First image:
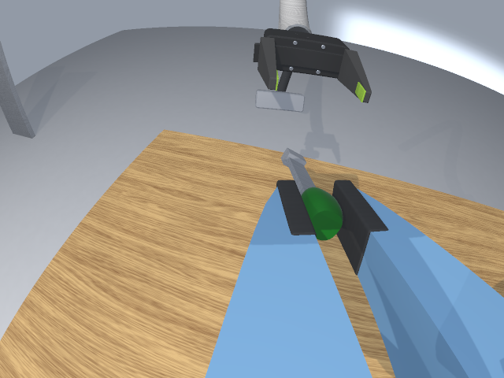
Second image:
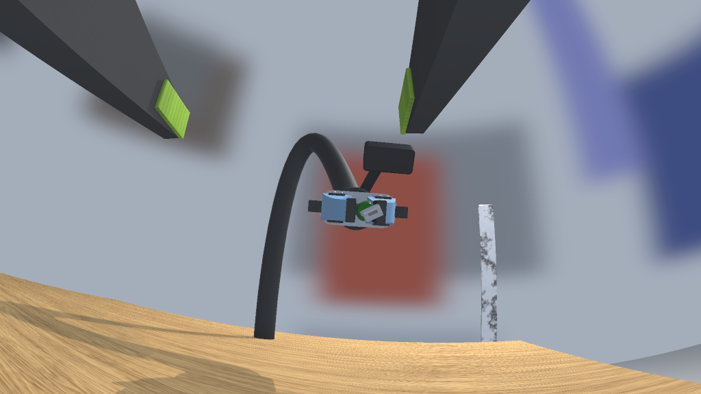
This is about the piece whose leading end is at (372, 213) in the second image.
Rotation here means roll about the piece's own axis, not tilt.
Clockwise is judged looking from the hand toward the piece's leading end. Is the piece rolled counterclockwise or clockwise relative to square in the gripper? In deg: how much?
28° clockwise
